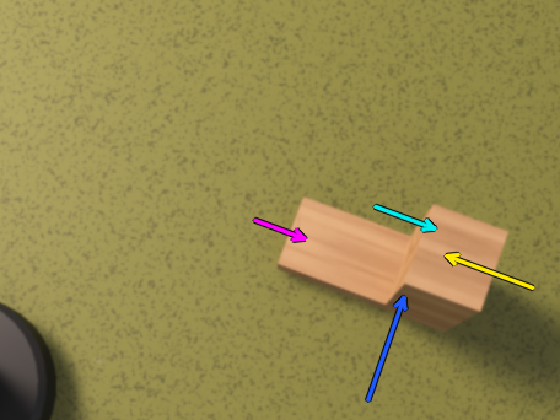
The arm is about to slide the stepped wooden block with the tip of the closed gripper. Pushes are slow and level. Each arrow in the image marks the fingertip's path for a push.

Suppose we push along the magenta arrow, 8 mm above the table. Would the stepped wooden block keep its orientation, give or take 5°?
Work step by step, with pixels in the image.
The push goes from [255, 220] to [304, 238].
In the image, it goes mostly right.
The center of mass is at [413, 268]. Projected to the push's height, it's at [407, 275].
The push's line passes through the center of mass.
Pushing right, through the center of mass, slides it with almost no turn.
Answer: Yes.
